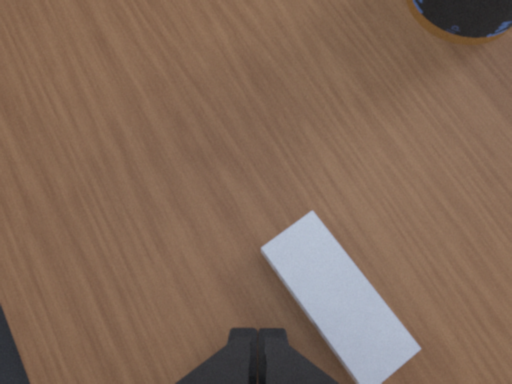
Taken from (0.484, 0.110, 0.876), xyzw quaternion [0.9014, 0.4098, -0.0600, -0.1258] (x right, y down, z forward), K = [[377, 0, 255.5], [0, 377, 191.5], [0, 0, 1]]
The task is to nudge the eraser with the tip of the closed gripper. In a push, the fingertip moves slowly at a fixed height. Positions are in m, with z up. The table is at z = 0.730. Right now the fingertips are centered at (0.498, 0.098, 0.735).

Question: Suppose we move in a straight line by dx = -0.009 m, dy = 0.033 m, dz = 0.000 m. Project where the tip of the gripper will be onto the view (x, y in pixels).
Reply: (309, 274)

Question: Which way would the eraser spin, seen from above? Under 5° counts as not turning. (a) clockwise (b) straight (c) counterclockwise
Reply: a
